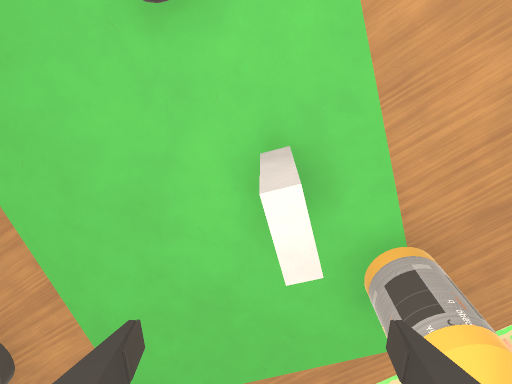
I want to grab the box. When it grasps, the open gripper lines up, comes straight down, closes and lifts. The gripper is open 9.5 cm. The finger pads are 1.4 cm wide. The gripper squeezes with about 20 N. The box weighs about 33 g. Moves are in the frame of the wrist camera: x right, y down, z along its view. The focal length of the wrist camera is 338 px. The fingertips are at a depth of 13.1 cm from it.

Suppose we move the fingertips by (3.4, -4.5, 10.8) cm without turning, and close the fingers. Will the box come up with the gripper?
Yes.

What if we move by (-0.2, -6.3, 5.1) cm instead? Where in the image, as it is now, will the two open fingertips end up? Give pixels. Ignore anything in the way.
(170, 178) and (347, 177)

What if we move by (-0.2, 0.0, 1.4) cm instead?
(148, 319) and (368, 319)

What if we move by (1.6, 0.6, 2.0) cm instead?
(194, 329) and (406, 329)

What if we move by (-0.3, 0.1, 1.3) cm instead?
(145, 324) and (367, 324)
